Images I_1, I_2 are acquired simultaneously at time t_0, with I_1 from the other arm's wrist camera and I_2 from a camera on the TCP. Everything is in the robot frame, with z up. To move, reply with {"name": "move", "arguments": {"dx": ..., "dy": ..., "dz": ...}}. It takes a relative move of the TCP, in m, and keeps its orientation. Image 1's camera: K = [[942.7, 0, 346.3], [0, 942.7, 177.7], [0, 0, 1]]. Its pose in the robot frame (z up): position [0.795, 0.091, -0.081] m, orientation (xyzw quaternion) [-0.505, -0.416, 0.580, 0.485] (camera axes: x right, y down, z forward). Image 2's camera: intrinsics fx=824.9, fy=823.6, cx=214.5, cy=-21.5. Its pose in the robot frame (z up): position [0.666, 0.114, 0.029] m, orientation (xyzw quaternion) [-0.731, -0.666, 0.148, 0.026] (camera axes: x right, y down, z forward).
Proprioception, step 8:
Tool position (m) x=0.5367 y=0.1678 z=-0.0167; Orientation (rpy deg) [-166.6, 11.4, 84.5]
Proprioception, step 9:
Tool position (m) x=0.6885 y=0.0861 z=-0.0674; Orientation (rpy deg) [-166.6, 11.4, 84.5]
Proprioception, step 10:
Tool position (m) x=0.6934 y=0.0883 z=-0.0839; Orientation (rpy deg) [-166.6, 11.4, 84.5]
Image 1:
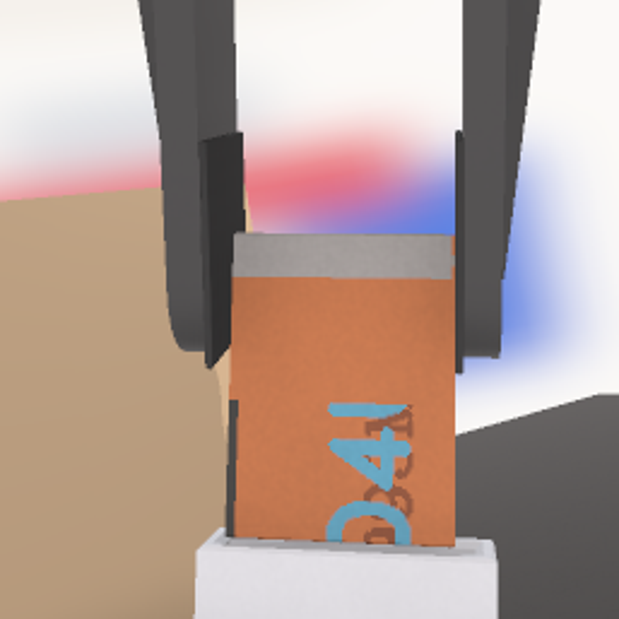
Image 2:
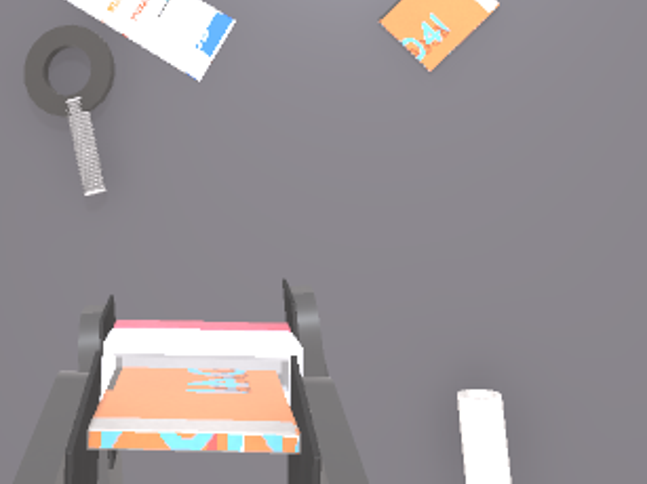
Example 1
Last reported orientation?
[-166.6, 11.4, 84.5]

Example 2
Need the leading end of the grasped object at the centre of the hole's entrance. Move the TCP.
{"name": "move", "arguments": {"dx": 0.0000, "dy": 0.0009, "dz": -0.0003}}
